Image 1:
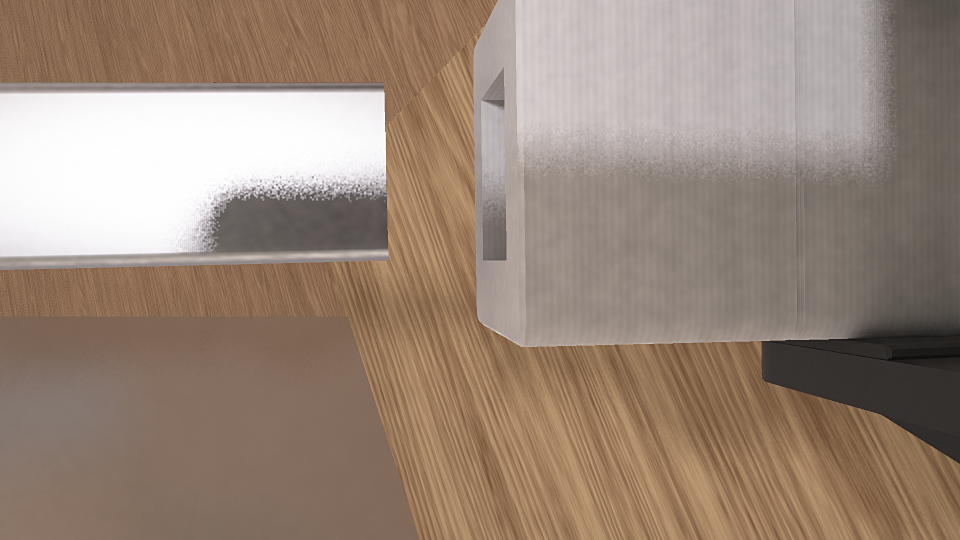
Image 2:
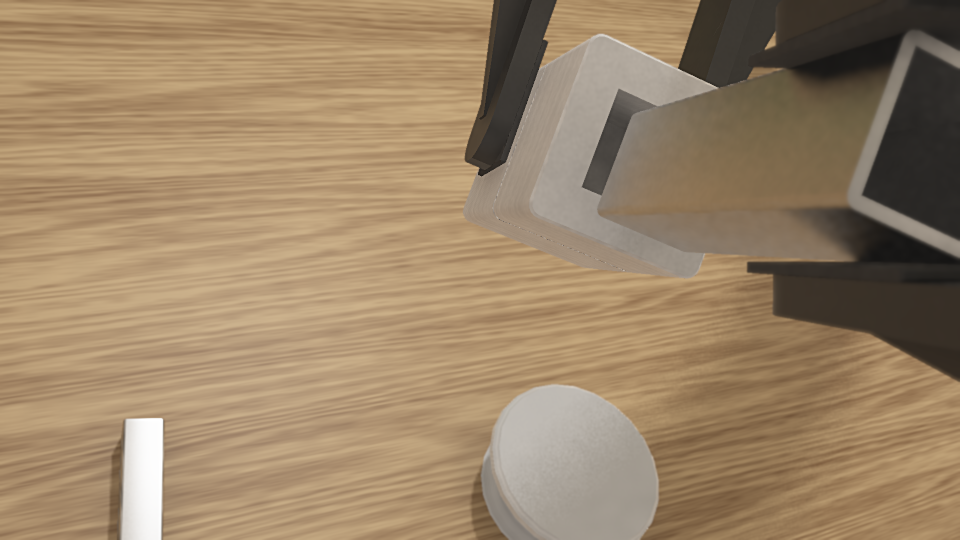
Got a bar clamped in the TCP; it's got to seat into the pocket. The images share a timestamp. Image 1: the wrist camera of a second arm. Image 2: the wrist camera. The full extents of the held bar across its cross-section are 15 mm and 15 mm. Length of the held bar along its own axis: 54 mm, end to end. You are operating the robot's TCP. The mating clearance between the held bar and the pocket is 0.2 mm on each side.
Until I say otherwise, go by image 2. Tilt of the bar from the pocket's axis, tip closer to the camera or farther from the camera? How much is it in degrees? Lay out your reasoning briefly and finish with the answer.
If it were straight, the bar would be seen about 25° from end-on
It's seen about 25° from end-on
Its rear end leans 25 - 25 = 0°
=> 0 degrees
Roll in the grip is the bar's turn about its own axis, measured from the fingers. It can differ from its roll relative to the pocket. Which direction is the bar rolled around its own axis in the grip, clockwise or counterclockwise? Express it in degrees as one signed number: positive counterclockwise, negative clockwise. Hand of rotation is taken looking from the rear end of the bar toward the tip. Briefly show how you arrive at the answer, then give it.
Across its tip, its midline runs from (643, 234) to (681, 131)
Square in the fingers, that would run from (661, 238) to (663, 127)
So it's rolled about 21° clockwise
=> -21
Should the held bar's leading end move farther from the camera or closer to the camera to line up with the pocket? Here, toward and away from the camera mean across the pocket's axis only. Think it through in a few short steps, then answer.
Image 2: tip at (662, 183), pocket at (646, 158)
Image 1: tip at (385, 177), pocket at (492, 172)
Let g be the gap along the axis, d the offset away from image 2's camera, and s the offset downward in image 2
s ≈ 3.8 mm
In image 2 it looks 1.5 mm out along the axis: 0.4 g + 0.91 d - 0.03 s = 1.5
In image 1 it looks 9.8 mm out along the axis: 0.99 g - 0.08 d + 0.11 s = 9.8
Solving: g = 9.3 mm, d = -2.3 mm
=> Farther
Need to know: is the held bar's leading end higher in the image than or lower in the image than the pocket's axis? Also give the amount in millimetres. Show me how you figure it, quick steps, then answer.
Tip at (662, 183), pocket at (646, 158)
Gap along the axis ≈ 9.3 mm
Pushed straight in, it lands at (635, 186)
Its miss has a component of 26.4 px down in the image
Scale that way ≈ 6.9 px/mm
Offset = 26.4 / 6.9 = 3.8 mm
=> Lower, 3.8 mm
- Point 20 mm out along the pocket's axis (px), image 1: (258, 173)
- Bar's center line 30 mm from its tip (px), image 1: (39, 182)
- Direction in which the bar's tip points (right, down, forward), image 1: [0.99, -0.03, 0.11]
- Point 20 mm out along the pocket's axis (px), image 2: (711, 145)
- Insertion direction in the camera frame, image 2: [-0.23, -0.04, 0.97]
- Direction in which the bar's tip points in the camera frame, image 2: [-0.24, -0.04, 0.97]
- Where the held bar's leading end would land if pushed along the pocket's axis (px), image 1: (486, 177)
